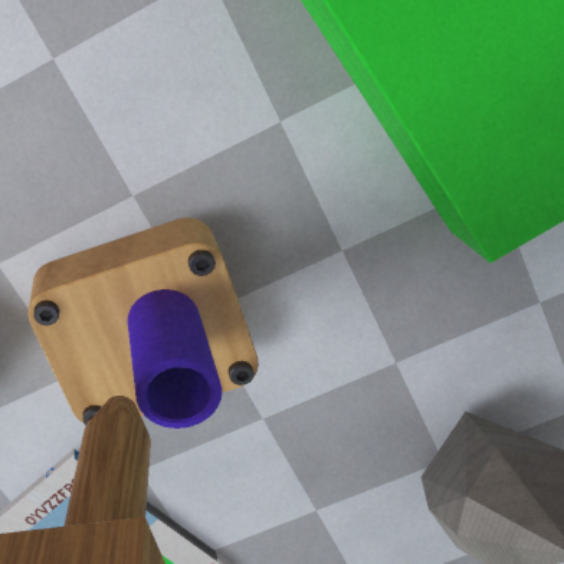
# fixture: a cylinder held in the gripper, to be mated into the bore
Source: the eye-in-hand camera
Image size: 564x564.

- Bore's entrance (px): (179, 395)
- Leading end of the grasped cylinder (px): (121, 408)
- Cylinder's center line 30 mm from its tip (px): (102, 544)
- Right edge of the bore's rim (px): (211, 391)
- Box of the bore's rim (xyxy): [147, 369, 211, 421]
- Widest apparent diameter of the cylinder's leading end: 32 px
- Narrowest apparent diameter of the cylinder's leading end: 25 px
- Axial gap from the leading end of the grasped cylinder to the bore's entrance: 1.8 mm
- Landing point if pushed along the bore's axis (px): (120, 402)
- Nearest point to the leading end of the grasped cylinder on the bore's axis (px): (180, 401)
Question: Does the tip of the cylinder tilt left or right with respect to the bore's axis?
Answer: Right
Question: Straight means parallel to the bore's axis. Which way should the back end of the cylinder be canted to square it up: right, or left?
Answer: It should be canted right.
